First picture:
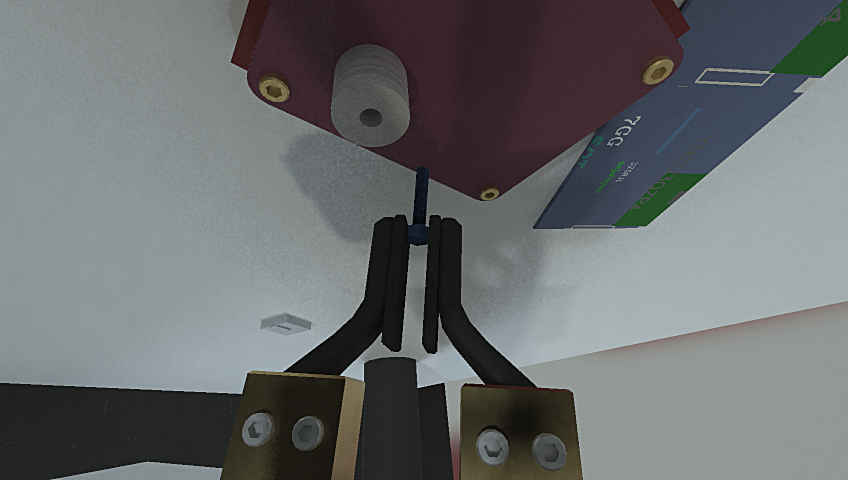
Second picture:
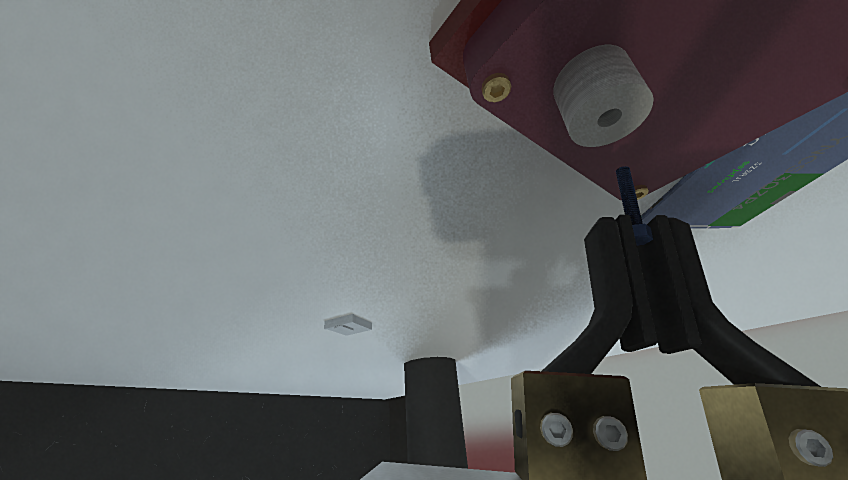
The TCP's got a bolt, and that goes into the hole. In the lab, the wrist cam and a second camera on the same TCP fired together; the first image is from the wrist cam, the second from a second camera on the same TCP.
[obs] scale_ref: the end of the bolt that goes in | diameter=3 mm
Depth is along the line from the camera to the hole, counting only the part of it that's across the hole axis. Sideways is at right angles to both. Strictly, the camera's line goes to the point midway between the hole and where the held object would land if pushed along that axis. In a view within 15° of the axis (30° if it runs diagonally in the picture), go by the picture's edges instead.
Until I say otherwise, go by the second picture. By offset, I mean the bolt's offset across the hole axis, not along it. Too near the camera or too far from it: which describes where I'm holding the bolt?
Too far from it.
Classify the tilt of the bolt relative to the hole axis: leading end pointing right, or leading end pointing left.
right
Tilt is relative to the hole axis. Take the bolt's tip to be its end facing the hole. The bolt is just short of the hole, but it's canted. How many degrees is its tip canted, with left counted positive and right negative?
-9°
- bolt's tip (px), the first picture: [423, 169]
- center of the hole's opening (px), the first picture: [371, 118]
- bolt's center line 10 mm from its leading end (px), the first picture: [420, 207]
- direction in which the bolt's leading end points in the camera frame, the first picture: [0.06, -0.90, 0.42]
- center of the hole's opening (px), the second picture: [609, 118]
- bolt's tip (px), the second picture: [622, 169]
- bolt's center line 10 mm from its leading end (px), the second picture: [630, 207]
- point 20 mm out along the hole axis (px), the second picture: [651, 200]
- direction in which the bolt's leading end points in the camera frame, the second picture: [0.06, -0.90, 0.42]
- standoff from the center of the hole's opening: 0.4 mm
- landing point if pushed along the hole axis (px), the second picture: [622, 168]
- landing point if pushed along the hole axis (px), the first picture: [422, 168]
